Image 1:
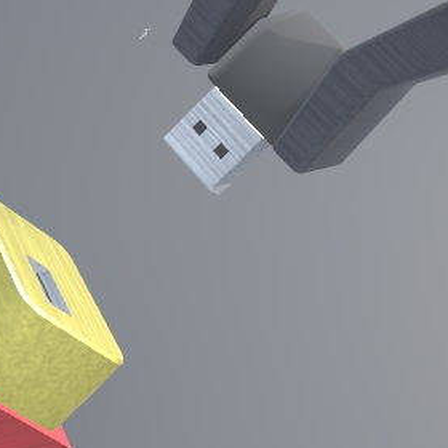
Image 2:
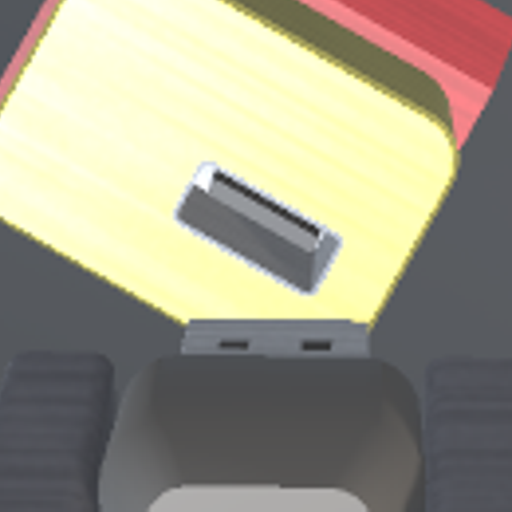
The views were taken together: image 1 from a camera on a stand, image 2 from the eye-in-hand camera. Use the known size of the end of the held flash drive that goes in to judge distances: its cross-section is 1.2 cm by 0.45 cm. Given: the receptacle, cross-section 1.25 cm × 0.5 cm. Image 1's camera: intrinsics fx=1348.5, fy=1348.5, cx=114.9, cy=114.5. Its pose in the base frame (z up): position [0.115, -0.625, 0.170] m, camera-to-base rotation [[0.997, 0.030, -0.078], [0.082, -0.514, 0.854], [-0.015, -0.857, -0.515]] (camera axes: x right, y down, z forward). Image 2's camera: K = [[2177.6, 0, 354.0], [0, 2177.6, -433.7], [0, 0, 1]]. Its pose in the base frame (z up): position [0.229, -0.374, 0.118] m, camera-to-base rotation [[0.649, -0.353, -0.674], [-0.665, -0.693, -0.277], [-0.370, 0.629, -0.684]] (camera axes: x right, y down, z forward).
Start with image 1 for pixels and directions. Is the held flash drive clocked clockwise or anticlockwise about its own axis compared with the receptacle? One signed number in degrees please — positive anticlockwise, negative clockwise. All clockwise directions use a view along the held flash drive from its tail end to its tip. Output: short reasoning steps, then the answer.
Across its tip, its midline runs from (166, 141) to (213, 194)
Matched to the receptacle, that would run from (175, 148) to (204, 187)
So it's rolled about 29° anticlockwise
=> 29
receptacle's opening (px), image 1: (48, 285)
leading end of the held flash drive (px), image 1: (189, 167)
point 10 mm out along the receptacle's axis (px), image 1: (91, 242)
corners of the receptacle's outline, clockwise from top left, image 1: (27, 256), (47, 270), (70, 315), (49, 301)
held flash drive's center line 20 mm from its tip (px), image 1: (280, 78)
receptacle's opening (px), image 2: (257, 228)
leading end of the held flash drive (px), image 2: (278, 352)
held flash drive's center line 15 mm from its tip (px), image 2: (269, 433)
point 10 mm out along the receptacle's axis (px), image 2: (251, 265)
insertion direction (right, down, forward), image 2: [0.01, 0.03, 1.00]
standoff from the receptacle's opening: 29.9 mm
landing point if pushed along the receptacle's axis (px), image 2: (293, 227)
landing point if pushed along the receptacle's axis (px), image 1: (59, 298)
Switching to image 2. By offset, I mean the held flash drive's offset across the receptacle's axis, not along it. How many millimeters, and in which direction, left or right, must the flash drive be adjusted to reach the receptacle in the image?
2.8 mm, left
